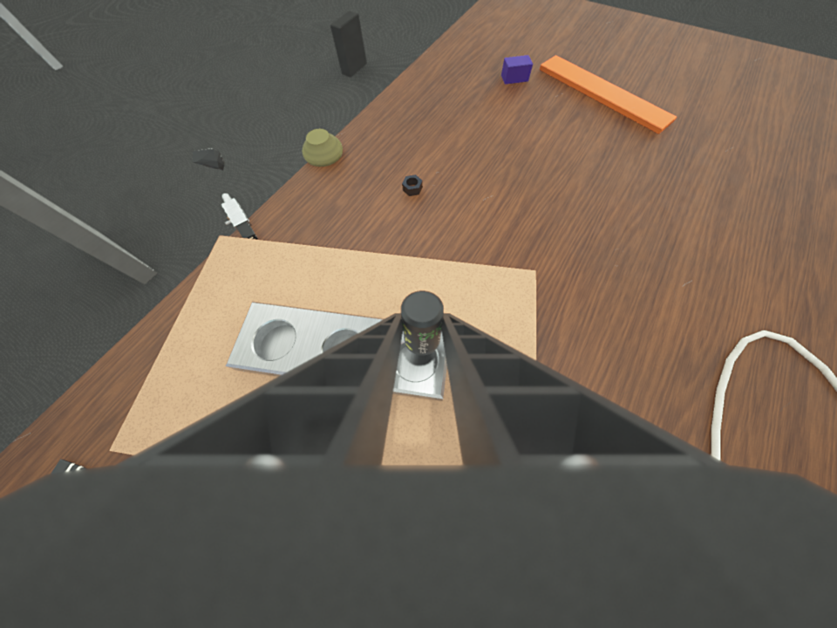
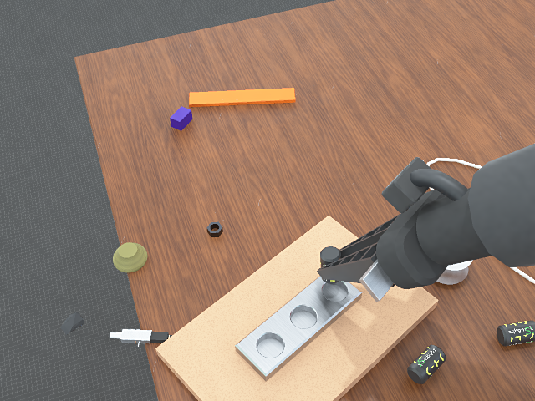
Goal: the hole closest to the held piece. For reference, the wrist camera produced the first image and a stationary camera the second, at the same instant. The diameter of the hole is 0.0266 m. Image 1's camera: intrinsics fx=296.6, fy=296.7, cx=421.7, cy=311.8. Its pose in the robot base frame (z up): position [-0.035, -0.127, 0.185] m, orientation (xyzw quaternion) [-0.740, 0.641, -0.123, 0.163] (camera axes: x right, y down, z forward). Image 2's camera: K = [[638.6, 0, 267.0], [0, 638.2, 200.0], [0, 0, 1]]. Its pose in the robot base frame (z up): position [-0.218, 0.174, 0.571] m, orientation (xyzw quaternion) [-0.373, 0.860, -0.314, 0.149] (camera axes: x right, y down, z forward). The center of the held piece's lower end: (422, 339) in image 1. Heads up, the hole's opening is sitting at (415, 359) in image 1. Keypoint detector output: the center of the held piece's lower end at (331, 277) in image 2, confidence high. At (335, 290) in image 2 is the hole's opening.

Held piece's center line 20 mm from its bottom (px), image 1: (422, 323)
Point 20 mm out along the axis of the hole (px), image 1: (414, 349)
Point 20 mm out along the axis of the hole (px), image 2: (336, 279)
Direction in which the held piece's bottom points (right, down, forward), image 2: [0.09, 0.71, 0.69]
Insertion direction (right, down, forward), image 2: [0.02, 0.65, 0.76]
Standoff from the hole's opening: 1.14 cm
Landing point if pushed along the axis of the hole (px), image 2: (330, 283)
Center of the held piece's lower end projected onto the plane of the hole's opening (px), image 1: (422, 345)
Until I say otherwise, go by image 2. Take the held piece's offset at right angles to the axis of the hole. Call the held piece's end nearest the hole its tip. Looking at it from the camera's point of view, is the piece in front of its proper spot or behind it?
behind
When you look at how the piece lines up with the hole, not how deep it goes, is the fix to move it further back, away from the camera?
No
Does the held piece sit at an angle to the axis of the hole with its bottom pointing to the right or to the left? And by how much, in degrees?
5 degrees right
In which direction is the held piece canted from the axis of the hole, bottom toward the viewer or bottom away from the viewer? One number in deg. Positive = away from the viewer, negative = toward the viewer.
-5
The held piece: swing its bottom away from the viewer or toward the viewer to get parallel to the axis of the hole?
Away
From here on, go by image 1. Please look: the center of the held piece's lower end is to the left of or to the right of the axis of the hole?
Right
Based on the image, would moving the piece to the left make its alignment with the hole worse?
No
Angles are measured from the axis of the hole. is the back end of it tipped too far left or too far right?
right
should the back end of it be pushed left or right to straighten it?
left
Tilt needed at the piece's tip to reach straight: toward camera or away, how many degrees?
Away, 6°
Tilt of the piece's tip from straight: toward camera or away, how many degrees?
Toward, 6°
